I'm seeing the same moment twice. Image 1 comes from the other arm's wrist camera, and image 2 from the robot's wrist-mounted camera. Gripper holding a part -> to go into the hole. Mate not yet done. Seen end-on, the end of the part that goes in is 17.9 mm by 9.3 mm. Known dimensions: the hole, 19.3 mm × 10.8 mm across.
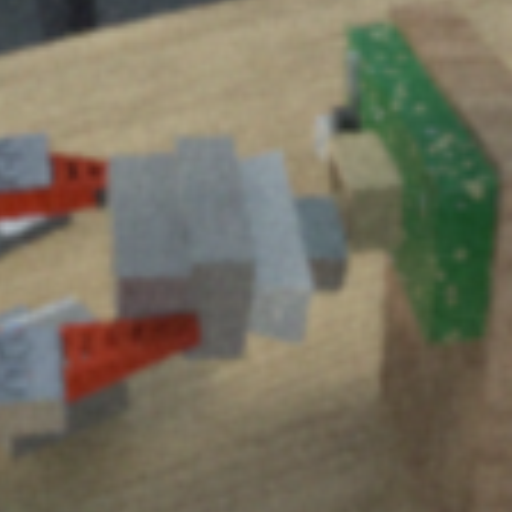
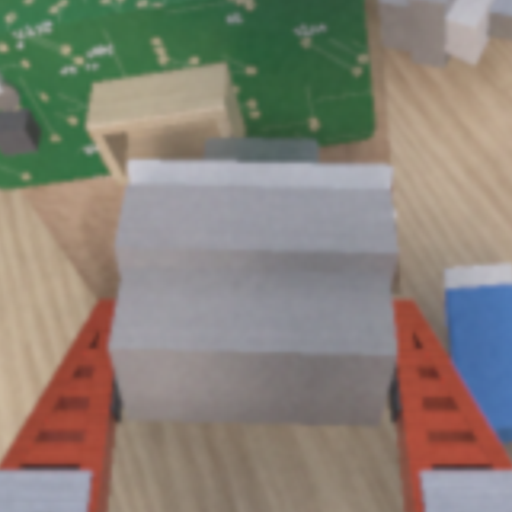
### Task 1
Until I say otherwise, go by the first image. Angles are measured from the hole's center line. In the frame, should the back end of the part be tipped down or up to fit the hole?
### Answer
down
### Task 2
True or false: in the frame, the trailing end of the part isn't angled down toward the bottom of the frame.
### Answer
True
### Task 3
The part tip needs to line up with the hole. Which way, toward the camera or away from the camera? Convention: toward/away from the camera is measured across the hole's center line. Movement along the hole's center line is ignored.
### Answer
Away
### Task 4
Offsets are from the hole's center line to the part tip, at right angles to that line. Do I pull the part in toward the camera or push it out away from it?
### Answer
Push it out away from the camera, 13 mm.
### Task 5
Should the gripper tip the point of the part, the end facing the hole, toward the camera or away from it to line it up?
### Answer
Toward the camera
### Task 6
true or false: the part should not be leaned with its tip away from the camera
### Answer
true
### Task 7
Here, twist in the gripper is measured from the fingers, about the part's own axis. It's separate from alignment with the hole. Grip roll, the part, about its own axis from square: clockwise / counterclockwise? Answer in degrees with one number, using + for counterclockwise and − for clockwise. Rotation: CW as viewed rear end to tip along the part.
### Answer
0
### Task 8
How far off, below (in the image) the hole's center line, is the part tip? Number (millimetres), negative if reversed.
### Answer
10
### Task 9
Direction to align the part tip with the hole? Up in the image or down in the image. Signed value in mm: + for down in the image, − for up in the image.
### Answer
-10
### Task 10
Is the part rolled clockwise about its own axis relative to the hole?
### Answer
Yes
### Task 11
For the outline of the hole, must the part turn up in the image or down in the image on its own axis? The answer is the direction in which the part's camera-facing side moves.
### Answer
Up
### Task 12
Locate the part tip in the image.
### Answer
(338, 243)
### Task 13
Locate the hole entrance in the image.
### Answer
(338, 193)
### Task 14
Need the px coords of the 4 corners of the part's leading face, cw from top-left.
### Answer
(334, 197), (350, 256), (343, 290), (328, 231)
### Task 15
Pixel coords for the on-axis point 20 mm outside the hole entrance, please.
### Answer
(242, 203)
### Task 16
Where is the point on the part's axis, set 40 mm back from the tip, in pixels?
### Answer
(134, 246)
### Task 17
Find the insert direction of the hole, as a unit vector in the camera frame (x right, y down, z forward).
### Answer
[0.99, -0.11, 0.04]
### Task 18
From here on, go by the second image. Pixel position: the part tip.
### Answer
(261, 159)
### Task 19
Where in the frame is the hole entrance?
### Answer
(167, 149)
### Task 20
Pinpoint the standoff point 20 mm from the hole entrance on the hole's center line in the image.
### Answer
(159, 244)
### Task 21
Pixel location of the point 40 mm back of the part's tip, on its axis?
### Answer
(253, 361)
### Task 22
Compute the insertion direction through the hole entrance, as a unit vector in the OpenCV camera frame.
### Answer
[0.00, -0.84, 0.55]
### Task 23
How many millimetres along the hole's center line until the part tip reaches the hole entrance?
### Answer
3 mm
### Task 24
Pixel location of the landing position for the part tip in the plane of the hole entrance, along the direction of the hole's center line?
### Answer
(261, 144)
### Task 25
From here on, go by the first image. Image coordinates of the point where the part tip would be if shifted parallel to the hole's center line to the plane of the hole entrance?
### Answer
(355, 241)
